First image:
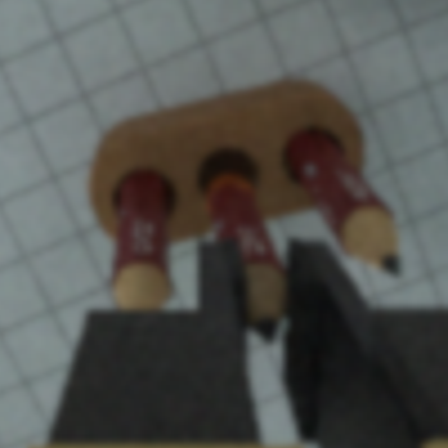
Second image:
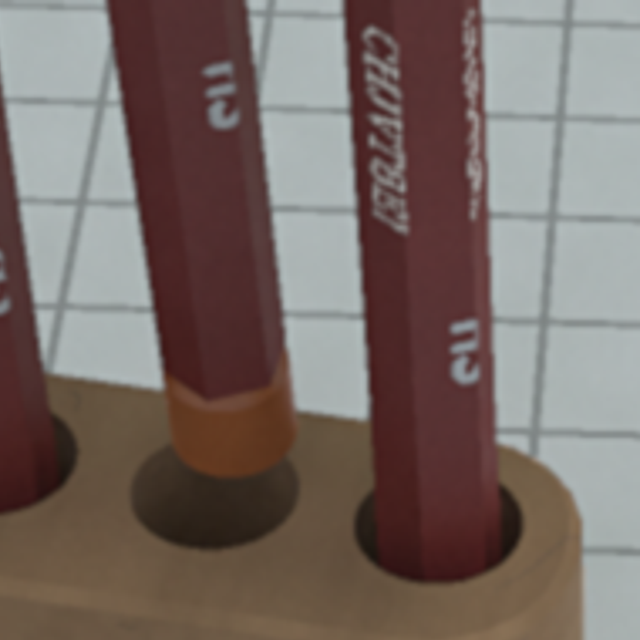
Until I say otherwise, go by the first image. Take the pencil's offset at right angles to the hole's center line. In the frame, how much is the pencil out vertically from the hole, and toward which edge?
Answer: 4.1 mm, toward the bottom edge

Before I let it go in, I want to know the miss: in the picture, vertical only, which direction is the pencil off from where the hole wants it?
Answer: Down

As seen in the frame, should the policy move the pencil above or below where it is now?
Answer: Above

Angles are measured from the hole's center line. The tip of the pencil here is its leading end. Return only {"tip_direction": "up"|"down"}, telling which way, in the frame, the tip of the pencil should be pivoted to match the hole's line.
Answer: {"tip_direction": "up"}

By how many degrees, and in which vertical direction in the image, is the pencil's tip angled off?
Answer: 5° down

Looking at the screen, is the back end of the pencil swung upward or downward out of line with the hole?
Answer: upward
